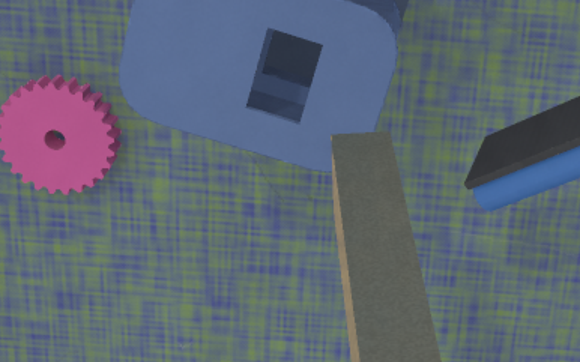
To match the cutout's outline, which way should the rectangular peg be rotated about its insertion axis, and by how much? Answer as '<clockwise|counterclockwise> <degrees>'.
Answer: clockwise 18
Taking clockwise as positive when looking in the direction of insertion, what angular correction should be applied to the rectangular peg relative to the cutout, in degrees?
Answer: 18°
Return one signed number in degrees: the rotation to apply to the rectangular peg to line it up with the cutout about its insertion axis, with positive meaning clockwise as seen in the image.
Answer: 18
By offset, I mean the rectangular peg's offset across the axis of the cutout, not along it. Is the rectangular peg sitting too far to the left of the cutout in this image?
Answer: No
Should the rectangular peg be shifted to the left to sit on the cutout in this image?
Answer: Yes
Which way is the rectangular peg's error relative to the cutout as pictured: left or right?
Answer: Right
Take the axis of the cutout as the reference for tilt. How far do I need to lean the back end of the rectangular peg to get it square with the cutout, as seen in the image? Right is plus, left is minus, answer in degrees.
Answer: -10°
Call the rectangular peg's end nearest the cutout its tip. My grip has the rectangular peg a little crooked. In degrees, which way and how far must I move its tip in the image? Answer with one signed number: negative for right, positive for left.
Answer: -10°
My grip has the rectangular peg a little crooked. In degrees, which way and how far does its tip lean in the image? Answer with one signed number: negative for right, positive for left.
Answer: 10°
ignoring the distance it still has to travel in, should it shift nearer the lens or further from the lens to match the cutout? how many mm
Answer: nearer the lens, 9.7 mm
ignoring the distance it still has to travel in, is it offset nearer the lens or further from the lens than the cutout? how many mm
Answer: further from the lens, 9.7 mm
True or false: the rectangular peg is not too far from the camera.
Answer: False
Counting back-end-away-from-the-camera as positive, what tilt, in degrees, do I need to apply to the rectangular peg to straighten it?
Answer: -7 degrees
